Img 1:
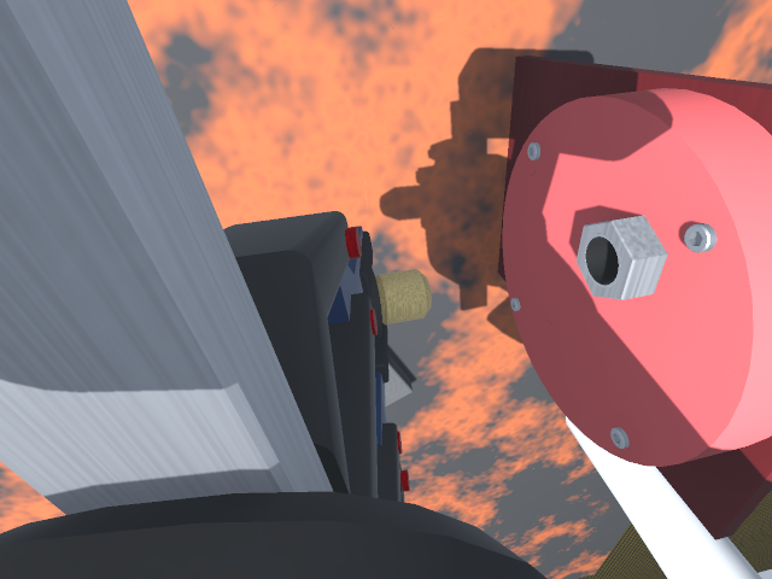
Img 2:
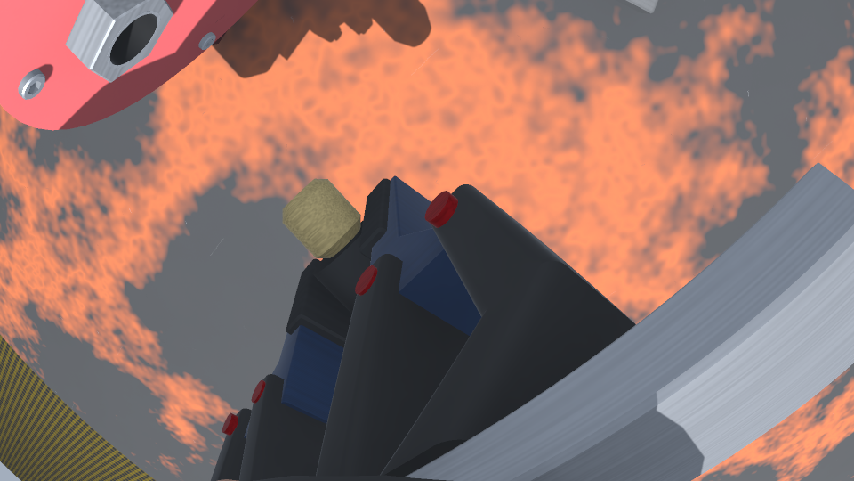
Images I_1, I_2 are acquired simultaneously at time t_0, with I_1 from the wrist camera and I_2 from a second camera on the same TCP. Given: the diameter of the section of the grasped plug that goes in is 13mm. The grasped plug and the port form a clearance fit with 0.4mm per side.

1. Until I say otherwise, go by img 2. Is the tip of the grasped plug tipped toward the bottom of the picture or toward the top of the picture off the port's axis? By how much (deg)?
up, 5.4°
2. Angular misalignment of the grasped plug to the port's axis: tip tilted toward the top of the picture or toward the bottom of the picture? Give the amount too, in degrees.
up, 5.4°
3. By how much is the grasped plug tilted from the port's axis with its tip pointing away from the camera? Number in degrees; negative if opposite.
1.3
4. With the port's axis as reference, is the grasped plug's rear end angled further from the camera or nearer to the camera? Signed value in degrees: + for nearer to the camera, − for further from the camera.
1.3
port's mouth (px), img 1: x=601, y=260
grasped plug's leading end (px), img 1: x=425, y=292
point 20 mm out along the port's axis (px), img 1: x=534, y=272
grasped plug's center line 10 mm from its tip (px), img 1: x=389, y=298
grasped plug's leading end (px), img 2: x=298, y=193
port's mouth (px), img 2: x=133, y=39
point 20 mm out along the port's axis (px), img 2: x=193, y=95
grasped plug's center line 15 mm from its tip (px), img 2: x=347, y=246
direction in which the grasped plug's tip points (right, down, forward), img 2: [-0.66, -0.72, -0.23]
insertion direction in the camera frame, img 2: [-0.71, -0.65, -0.26]
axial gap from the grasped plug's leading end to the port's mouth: 51.0 mm
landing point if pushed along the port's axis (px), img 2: x=133, y=40
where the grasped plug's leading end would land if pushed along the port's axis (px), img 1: x=601, y=260
